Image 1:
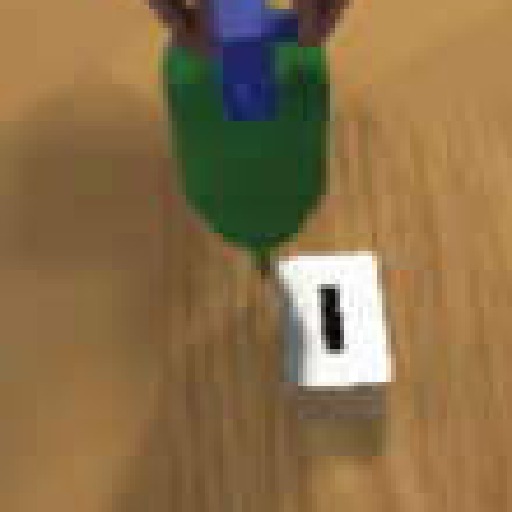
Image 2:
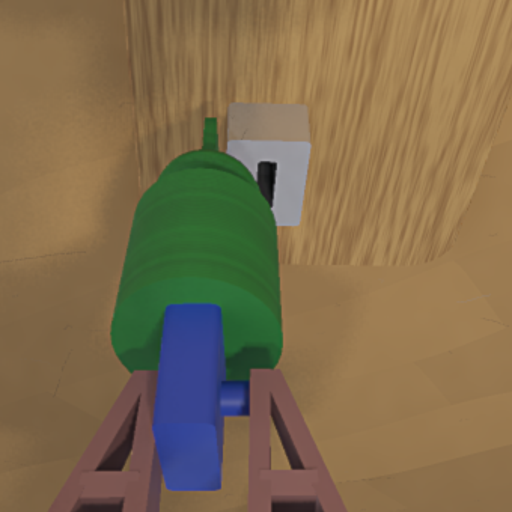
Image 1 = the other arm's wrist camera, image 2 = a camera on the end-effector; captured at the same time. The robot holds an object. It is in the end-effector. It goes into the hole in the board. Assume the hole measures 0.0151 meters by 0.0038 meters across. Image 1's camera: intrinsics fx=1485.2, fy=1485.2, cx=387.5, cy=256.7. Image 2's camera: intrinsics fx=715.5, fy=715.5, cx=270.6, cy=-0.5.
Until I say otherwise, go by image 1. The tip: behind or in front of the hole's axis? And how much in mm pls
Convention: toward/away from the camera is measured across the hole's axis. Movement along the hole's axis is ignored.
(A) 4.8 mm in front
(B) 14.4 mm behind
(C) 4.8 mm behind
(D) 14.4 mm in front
B

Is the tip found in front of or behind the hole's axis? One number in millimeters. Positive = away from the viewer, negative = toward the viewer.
14.4

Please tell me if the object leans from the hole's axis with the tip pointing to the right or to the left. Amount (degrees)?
right, 1 degree

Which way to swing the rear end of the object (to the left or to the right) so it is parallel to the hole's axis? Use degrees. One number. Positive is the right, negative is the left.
1

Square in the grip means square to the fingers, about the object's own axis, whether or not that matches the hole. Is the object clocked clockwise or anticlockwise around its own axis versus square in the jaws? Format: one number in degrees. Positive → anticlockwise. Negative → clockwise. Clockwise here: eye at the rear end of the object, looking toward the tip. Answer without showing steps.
-1

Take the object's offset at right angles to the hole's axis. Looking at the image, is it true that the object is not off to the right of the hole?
Yes

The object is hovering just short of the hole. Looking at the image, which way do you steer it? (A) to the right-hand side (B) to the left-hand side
A

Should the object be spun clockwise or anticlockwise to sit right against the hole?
clockwise
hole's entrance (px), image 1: x=332, y=317
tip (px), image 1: x=260, y=249
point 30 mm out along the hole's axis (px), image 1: x=329, y=178
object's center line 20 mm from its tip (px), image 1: x=252, y=158
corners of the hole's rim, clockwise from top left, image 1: x=316, y=284, x=339, y=282, x=348, y=353, x=323, y=354
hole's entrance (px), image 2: x=265, y=185
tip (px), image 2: x=212, y=141
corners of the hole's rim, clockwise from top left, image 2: x=257, y=161, x=277, y=161, x=272, y=208, x=254, y=208
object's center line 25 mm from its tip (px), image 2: x=203, y=266
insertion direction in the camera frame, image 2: [-0.02, -0.62, 0.78]
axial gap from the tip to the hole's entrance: 1.5 mm
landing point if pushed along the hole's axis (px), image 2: x=213, y=135
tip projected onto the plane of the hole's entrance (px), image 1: x=261, y=256
